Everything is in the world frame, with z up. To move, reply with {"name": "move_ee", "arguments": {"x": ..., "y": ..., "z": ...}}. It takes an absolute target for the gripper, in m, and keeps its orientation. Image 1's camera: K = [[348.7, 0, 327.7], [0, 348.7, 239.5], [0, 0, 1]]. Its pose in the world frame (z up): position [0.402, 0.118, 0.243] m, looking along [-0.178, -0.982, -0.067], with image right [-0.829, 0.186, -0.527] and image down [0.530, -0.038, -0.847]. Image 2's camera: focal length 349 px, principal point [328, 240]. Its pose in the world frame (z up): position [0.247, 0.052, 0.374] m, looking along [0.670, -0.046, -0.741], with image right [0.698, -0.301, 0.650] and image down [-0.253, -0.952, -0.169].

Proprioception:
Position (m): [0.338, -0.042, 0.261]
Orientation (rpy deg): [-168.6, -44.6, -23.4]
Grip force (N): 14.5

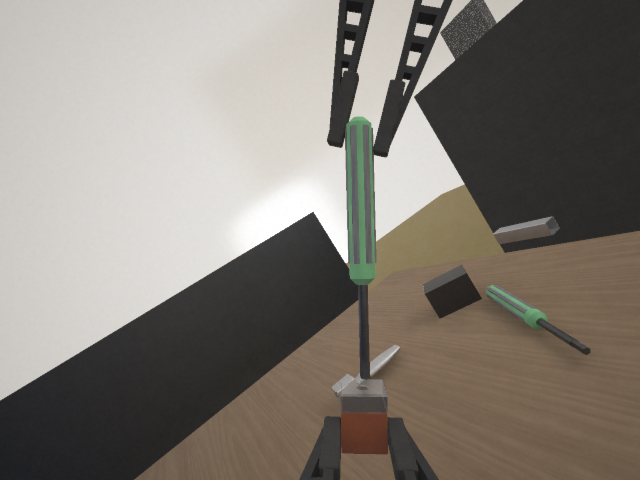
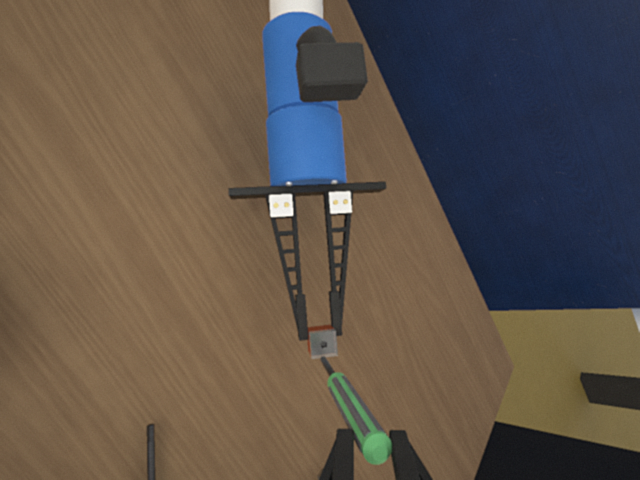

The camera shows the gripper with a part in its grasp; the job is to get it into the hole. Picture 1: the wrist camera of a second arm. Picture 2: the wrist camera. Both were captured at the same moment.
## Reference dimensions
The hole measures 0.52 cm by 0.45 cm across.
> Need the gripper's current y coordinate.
-0.042 m

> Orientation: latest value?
[-168.6, -44.6, -23.4]

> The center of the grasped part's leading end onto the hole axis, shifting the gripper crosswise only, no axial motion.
{"name": "move_ee", "arguments": {"x": 0.341, "y": -0.033, "z": 0.263}}
